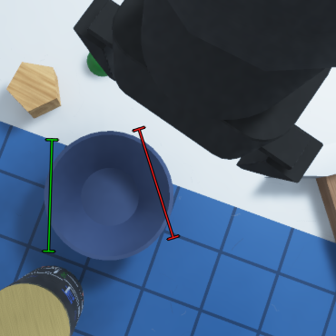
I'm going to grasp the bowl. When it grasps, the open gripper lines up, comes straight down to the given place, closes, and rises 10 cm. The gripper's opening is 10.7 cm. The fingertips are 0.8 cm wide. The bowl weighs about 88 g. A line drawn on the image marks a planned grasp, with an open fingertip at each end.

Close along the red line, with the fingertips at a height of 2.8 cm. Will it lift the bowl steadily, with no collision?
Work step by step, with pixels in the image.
Open fingertips: (138, 129) and (173, 237)
Way in: clear.
The fingers overlap it by 1.5 cm from their tips.
They meet a corner or a slope.
That's too steep for friction to hold.
Answer: No
